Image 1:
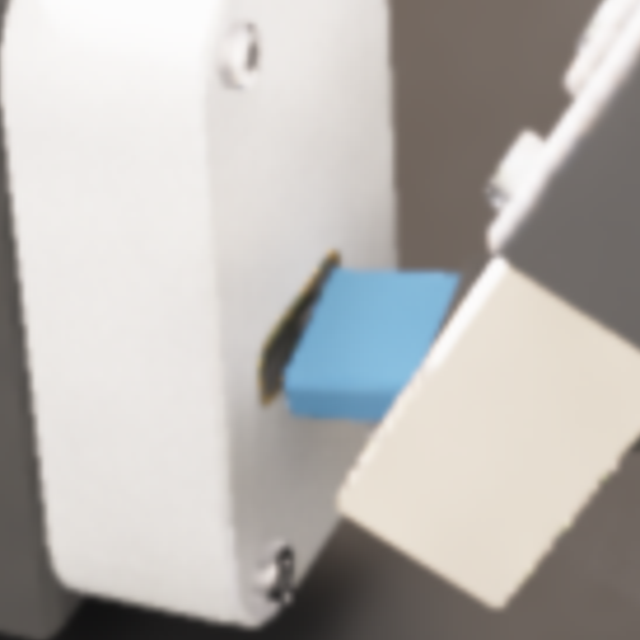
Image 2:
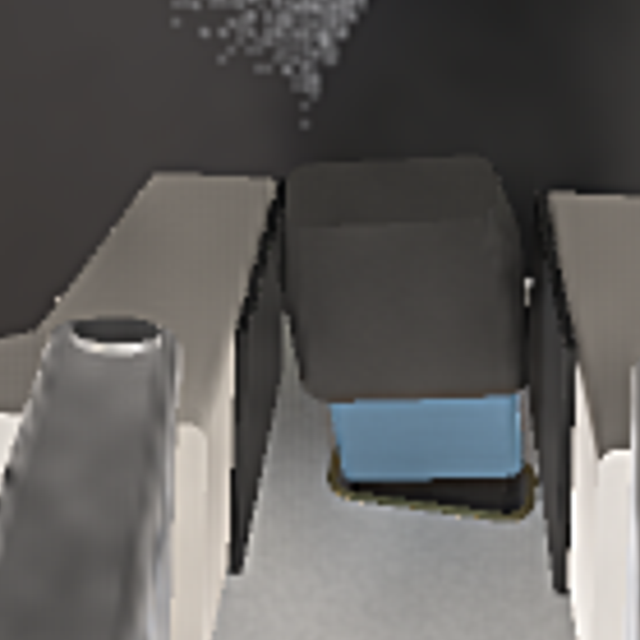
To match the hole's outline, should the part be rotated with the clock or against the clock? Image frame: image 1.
with
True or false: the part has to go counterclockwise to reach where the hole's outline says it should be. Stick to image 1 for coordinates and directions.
False.
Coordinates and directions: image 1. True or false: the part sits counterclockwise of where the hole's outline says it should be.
True.
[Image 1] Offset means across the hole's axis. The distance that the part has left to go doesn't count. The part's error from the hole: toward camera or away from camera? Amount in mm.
Away from camera, 0.9 mm.
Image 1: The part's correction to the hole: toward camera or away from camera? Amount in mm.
Toward camera, 0.9 mm.
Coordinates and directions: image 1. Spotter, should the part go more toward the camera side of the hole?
Yes
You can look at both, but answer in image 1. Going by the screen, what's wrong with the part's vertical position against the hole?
It's low
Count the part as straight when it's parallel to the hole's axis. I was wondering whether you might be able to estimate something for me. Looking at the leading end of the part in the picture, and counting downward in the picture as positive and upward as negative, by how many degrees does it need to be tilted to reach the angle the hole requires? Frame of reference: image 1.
-7.8°
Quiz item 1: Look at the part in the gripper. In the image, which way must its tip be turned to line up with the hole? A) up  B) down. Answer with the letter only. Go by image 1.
A
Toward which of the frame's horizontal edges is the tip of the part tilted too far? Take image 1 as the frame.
Toward the bottom edge
